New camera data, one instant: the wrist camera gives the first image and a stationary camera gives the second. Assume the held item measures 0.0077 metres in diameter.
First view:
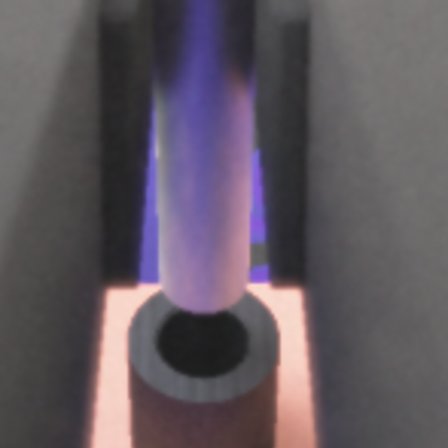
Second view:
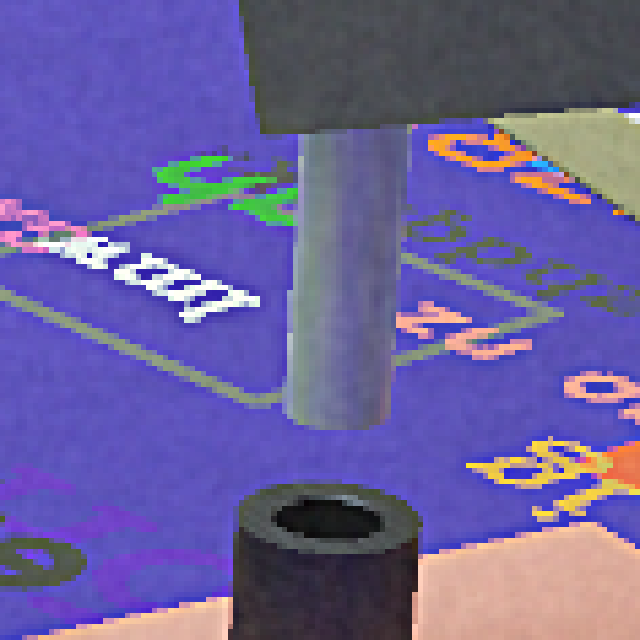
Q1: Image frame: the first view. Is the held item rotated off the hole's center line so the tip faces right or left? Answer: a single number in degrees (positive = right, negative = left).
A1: 0
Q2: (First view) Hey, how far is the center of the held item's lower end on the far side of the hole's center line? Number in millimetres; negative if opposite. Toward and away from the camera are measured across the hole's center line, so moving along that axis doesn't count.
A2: 0.0
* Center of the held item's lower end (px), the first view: (204, 277)
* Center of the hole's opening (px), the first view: (203, 338)
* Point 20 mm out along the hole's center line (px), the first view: (204, 184)
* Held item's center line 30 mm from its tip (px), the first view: (204, 14)
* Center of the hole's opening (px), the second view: (328, 516)
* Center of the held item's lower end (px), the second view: (336, 411)
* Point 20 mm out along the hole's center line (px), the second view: (347, 260)
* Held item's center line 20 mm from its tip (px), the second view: (355, 147)
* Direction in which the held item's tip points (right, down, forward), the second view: [-0.04, 0.88, 0.48]
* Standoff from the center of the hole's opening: 8.4 mm
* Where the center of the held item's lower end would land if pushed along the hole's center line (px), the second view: (329, 516)
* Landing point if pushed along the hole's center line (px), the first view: (203, 338)
